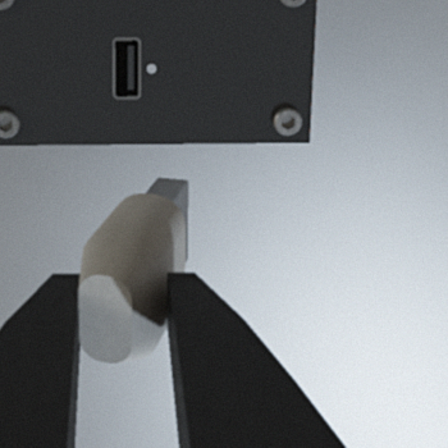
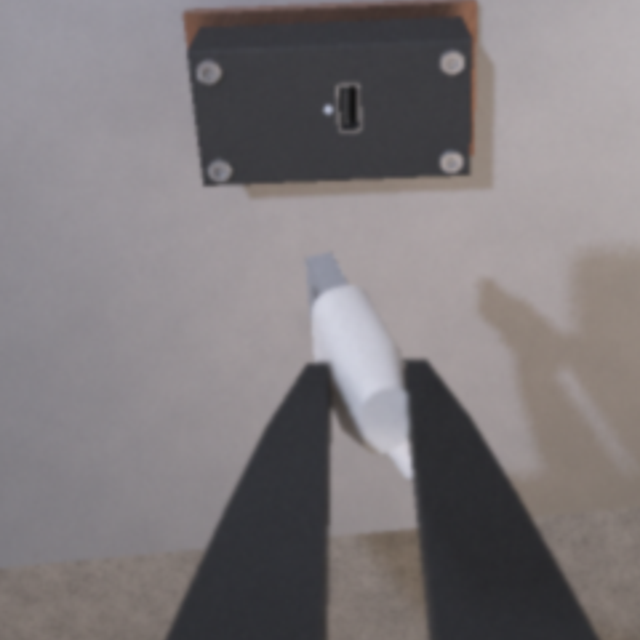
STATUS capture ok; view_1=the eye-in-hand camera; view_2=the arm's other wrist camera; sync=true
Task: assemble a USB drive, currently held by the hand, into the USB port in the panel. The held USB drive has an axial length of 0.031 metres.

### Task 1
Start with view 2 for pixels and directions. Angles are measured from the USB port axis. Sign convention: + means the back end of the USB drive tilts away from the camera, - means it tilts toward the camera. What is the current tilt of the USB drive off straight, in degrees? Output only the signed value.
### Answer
-2

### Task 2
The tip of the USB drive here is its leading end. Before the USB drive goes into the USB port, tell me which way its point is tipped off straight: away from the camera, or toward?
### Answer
Away

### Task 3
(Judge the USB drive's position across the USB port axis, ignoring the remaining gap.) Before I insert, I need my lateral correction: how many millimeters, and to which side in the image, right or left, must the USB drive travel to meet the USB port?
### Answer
5.4 mm, right

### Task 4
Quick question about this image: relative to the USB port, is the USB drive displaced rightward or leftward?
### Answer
It's displaced leftward.

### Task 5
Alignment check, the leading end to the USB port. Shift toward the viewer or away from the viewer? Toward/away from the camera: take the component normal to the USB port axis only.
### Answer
away

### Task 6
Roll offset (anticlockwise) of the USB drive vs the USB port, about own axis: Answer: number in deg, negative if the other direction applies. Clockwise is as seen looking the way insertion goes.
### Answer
0
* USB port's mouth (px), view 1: [126, 68]
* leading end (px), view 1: [172, 218]
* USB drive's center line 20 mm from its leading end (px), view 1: [133, 277]
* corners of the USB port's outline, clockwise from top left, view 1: [114, 40], [138, 39], [138, 96], [115, 97]
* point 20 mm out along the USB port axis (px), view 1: [128, 89]
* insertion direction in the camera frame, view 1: [0.01, -0.28, 0.96]
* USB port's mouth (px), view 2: [348, 108]
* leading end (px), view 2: [320, 285]
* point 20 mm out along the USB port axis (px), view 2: [349, 142]
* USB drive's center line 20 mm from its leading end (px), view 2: [358, 364]
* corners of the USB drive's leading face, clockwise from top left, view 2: [304, 256], [331, 251], [335, 312], [309, 318]
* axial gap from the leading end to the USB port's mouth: 81.3 mm
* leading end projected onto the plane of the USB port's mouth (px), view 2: [328, 94]
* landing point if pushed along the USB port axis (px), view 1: [150, 87]
